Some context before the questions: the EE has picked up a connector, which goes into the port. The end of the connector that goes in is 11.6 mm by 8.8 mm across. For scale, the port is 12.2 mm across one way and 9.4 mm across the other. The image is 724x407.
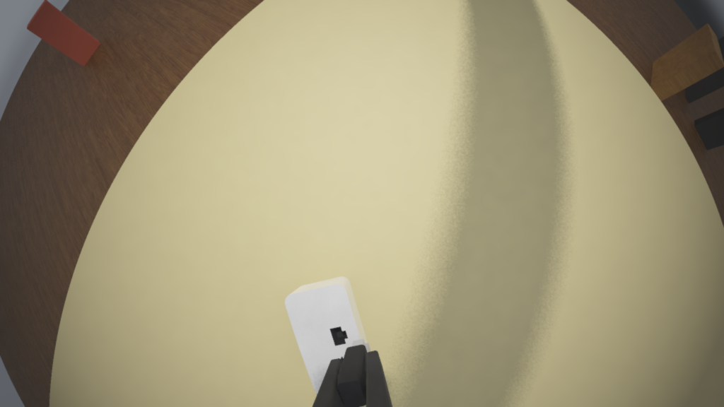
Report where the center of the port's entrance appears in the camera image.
(337, 336)
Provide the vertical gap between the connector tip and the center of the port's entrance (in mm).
1.9 mm
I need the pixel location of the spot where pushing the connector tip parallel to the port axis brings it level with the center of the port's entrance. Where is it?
(360, 346)
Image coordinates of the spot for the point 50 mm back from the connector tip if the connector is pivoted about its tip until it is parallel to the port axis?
(356, 389)
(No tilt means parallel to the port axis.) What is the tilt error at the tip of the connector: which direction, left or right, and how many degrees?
Right, 2°
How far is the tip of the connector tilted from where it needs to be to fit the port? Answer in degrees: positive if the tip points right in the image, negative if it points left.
+2°
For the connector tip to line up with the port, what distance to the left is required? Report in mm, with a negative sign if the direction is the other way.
15.2
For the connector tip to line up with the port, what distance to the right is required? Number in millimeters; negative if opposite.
-15.2
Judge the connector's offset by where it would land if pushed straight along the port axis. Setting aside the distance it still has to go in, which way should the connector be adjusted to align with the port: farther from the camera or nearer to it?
Nearer
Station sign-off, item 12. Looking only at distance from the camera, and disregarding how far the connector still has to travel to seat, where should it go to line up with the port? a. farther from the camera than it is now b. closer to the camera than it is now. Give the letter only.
b
